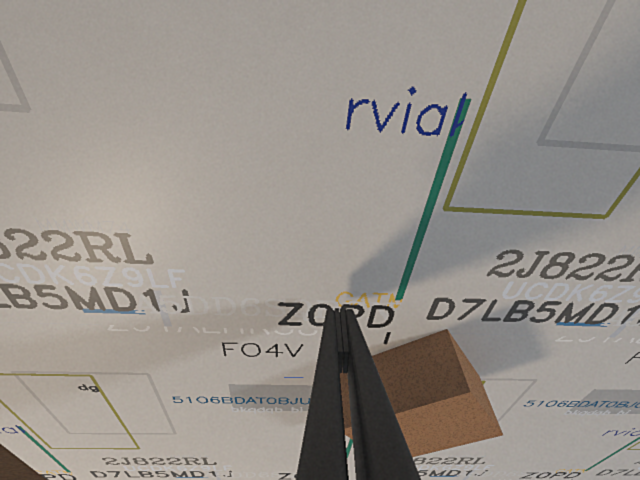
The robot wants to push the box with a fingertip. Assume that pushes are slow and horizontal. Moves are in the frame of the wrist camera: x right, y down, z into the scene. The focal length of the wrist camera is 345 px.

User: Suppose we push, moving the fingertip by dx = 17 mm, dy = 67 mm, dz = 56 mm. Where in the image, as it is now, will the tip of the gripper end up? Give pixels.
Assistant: (362, 409)

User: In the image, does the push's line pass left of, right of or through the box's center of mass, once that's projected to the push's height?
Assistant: Left of it

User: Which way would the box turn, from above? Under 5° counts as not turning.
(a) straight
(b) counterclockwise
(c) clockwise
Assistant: b

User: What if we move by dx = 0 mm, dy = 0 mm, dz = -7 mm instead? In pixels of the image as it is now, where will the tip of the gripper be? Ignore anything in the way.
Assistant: (340, 322)
